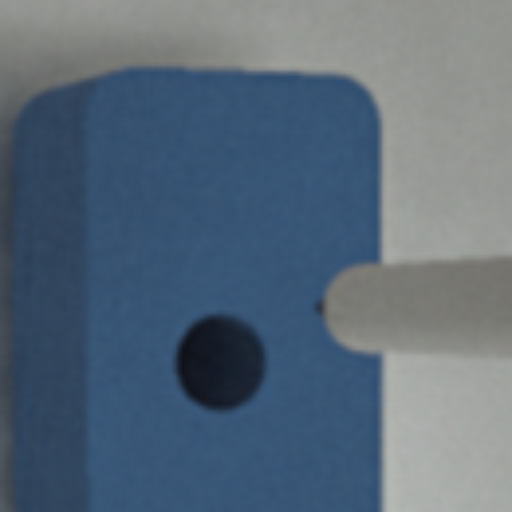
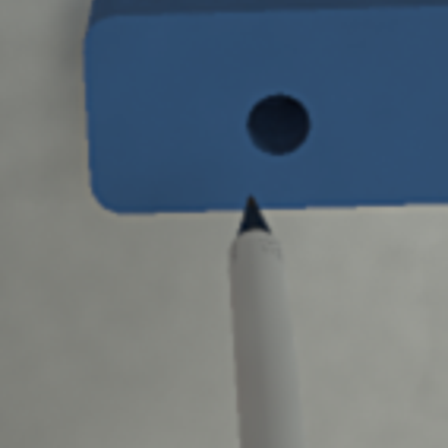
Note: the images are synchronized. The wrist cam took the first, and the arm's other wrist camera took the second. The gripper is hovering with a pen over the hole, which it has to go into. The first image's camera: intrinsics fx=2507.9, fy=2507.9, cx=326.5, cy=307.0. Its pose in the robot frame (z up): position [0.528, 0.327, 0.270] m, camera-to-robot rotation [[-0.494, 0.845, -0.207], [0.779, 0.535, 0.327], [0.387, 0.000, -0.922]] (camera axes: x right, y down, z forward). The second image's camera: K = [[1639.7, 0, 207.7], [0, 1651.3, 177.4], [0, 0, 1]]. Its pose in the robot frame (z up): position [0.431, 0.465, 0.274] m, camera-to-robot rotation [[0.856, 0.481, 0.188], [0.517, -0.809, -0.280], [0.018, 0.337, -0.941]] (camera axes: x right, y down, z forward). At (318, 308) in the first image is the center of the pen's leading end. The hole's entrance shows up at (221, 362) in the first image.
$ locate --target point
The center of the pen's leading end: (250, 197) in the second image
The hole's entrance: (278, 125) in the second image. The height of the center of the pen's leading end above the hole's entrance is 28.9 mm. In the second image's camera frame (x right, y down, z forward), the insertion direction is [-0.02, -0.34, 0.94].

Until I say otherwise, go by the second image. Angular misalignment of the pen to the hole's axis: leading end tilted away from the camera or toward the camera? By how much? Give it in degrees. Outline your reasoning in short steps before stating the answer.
Leading end at (250, 197)
50 mm back along its center line: (269, 406)
If it were straight, that would be at (269, 353)
The difference has a component of 54.2 px away from the camera
At about 8.0 px/mm, that's 54.2 / 8.0 = 6.8 mm
Its rear end leans asin(6.8 / 50) = 8° that way, so its leading end points toward the camera
Final answer: Toward, 8 degrees

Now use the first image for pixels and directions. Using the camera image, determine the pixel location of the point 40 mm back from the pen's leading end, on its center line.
(451, 308)

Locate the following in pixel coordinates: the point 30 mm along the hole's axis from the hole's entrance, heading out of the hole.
(334, 369)

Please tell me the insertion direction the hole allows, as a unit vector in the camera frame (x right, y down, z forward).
[-0.39, 0.00, 0.92]

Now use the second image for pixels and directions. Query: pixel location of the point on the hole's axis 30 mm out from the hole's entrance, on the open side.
(290, 191)

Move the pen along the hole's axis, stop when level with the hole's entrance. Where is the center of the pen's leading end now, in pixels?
(243, 133)

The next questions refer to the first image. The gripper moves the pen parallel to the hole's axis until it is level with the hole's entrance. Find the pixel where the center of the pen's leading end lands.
(210, 308)
